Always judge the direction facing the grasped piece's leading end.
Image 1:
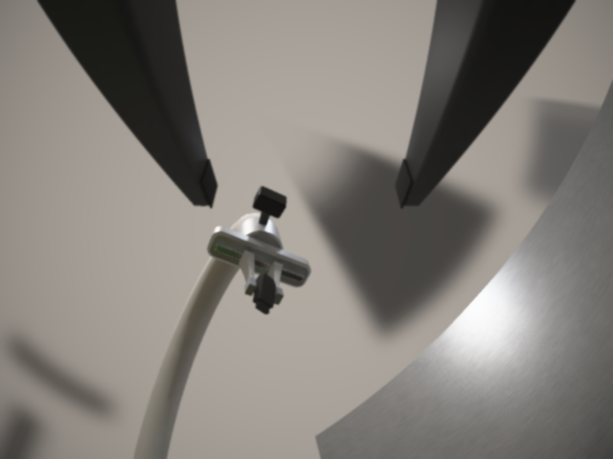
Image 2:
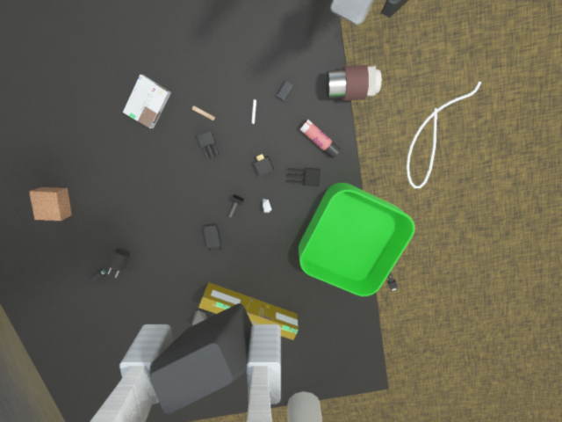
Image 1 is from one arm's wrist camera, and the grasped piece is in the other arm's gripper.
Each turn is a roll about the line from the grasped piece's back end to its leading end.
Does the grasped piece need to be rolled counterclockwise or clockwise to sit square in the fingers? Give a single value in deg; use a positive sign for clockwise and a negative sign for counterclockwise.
-26
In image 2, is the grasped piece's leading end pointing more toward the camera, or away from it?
away
